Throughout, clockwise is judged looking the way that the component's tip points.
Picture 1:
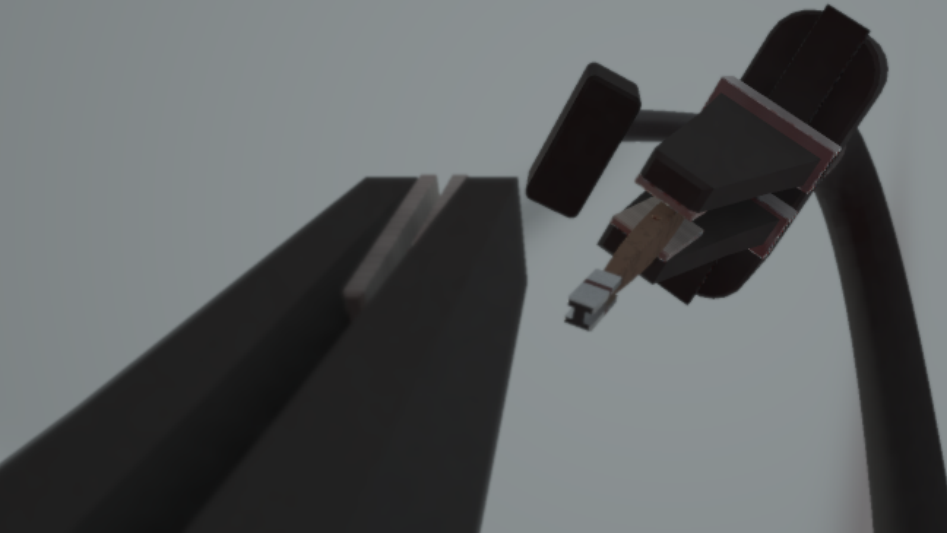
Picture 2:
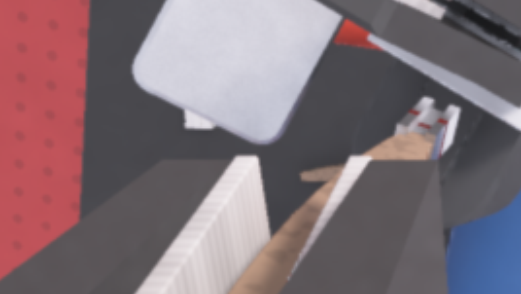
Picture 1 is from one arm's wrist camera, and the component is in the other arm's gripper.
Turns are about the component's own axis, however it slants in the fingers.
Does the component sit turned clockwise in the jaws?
Yes
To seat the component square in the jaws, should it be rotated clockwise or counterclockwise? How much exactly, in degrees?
Counterclockwise, 16 degrees
